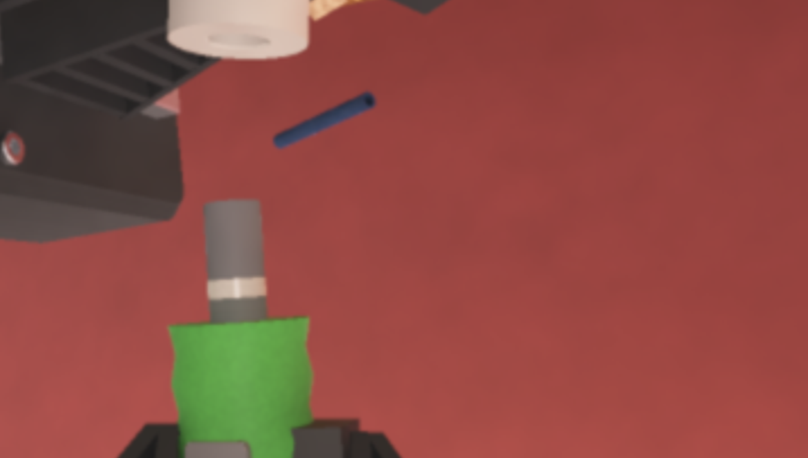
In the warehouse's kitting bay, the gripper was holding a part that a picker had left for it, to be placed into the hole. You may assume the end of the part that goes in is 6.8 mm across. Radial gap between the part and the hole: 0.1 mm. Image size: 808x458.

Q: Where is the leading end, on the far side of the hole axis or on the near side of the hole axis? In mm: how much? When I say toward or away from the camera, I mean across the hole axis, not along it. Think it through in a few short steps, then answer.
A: Leading end at (231, 202), hole at (237, 41)
Gap along the axis ≈ 18.6 mm
Pushed straight in, it lands at (238, 48)
Its miss has a component of 6.1 px to the far side
Scale that way ≈ 2.08 px/mm
Offset = 6.1 / 2.08 = 2.9 mm
Answer: 2.9 mm to the far side
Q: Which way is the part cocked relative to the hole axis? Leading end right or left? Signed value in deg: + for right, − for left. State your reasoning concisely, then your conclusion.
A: Leading end at (231, 202)
20 mm back along its center line: (242, 372)
If it were straight, that would be at (224, 372)
The difference has a component of 17.8 px right
At about 8.57 px/mm, that's 17.8 / 8.57 = 2.1 mm
Its tail end leans asin(2.1 / 20) = 6° that way, so its leading end points left
Answer: -6
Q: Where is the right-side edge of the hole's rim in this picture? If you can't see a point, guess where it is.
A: (267, 43)
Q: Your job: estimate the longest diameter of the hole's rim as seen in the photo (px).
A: 60
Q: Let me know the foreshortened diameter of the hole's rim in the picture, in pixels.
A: 15
